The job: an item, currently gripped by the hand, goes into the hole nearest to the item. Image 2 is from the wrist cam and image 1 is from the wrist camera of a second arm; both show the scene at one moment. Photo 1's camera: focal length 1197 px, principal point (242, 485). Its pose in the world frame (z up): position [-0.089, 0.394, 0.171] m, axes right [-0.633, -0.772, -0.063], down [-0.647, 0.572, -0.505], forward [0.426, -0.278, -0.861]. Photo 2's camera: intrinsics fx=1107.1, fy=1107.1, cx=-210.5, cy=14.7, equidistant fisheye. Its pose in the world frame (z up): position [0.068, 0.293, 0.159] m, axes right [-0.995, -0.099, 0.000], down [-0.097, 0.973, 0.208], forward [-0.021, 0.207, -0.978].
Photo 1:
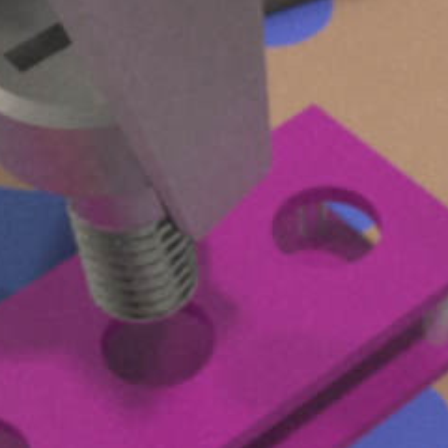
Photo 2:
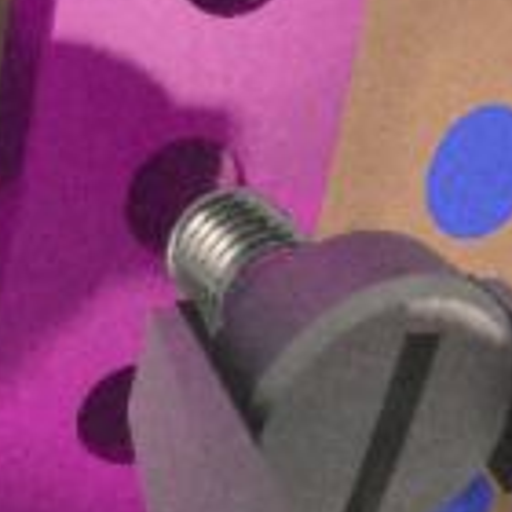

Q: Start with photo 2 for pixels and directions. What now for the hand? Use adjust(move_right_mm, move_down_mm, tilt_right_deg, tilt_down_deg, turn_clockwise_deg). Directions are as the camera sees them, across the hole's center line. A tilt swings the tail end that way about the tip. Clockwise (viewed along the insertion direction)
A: adjust(-0.1, -0.4, 0, 0, 0)
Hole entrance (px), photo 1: (158, 340)
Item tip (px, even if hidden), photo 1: (144, 281)
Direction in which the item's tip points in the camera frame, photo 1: [0.06, 0.51, 0.86]
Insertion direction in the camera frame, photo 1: [0.06, 0.50, 0.86]
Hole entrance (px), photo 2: (186, 199)
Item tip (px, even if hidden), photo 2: (224, 243)
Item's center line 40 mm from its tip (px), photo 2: (370, 411)
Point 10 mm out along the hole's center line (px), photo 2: (212, 228)
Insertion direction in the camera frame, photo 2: [0.00, -0.21, 0.98]
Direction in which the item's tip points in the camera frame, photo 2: [0.00, -0.21, 0.98]
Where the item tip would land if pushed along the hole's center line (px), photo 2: (187, 202)
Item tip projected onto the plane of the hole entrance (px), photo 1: (156, 342)
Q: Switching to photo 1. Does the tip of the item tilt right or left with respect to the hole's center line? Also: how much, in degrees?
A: 0.0 degrees
